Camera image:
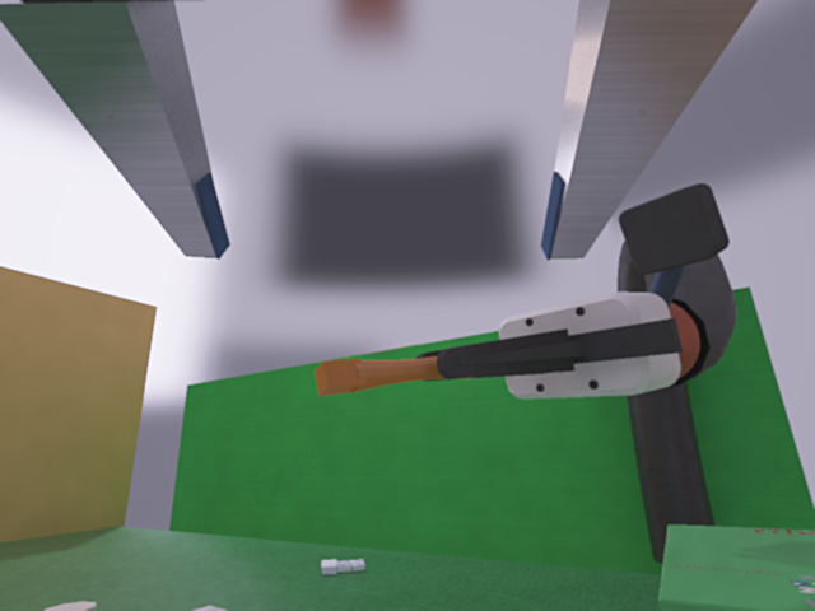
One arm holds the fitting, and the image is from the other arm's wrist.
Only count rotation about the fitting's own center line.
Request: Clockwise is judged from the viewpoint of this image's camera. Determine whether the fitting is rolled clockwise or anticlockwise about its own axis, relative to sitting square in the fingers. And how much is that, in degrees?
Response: Anticlockwise, 16°
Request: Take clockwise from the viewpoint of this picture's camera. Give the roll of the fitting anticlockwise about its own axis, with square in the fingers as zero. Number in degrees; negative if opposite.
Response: 16
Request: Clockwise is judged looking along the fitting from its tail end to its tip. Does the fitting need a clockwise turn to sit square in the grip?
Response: No
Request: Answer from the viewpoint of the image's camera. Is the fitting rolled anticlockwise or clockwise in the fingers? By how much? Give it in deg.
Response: Anticlockwise, 16°
